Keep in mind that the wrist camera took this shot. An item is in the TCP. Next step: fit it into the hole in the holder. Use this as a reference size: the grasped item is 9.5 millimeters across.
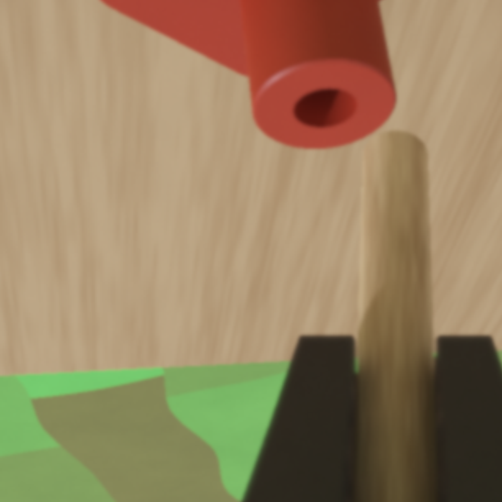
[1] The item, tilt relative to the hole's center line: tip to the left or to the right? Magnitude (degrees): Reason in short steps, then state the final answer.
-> Tip at x=395, y=155
50 mm back along its center line: x=395, y=443
If it were straight, that would be at x=456, y=486
The difference has a component of 54.0 px to the left
At about 8.42 px/mm, that's 54.0 / 8.42 = 6.4 mm
Its rear end leans asin(6.4 / 50) = 7° that way, so its tip points to the right
So: 7° right
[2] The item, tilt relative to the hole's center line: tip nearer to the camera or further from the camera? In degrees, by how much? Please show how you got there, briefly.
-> If it were straight, the item would be seen about 56° from end-on
It's seen about 41° from end-on
Its rear end leans 56 - 41 = 15° nearer to the camera, so its tip points further from the camera
So: 15° further
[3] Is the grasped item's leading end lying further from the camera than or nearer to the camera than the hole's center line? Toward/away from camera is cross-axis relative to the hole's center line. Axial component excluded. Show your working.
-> Tip at x=395, y=155, hole at x=325, y=108
Gap along the axis ≈ 11.5 mm
Pushed straight in, it lands at x=384, y=93
Its miss has a component of 5.6 px nearer to the camera
Scale that way ≈ 4.0 px/mm
Offset = 5.6 / 4.0 = 1.4 mm
So: Nearer
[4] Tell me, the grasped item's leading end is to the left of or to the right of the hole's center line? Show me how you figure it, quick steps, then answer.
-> Tip at x=395, y=155, hole at x=325, y=108
Gap along the axis ≈ 11.5 mm
Pushed straight in, it lands at x=384, y=93
Its miss has a component of 60.4 px to the right
Scale that way ≈ 6.61 px/mm
Offset = 60.4 / 6.61 = 9.1 mm
So: Right
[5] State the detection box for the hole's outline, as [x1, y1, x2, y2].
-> [293, 88, 357, 127]
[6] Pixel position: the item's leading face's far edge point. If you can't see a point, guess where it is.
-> x=397, y=179
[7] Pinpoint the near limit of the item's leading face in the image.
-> x=393, y=130
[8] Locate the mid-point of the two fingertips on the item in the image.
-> x=395, y=379
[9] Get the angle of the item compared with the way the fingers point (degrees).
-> 11
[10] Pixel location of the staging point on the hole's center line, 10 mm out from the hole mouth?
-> x=333, y=162
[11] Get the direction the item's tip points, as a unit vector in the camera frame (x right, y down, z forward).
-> [0.00, -0.69, 0.72]
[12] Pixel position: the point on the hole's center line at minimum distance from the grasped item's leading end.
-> x=334, y=170
